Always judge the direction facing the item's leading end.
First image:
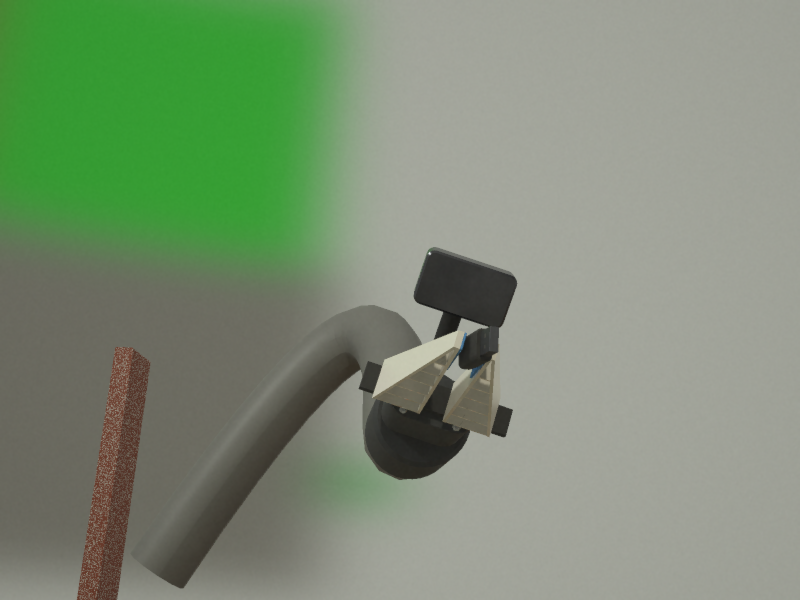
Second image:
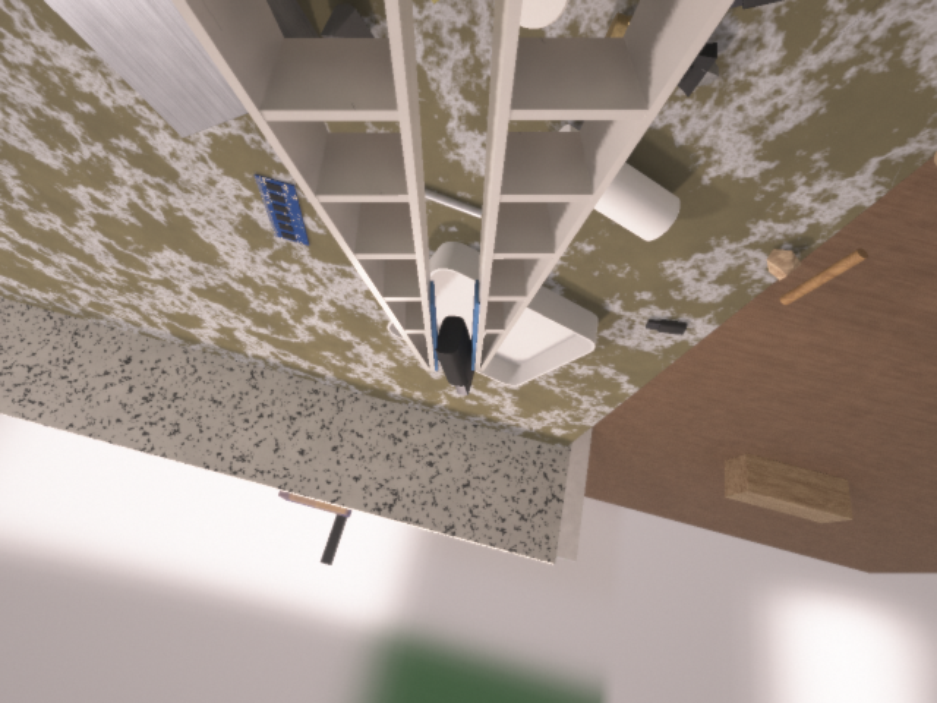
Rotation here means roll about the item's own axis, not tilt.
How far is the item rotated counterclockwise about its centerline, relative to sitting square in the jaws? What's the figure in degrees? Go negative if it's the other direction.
14
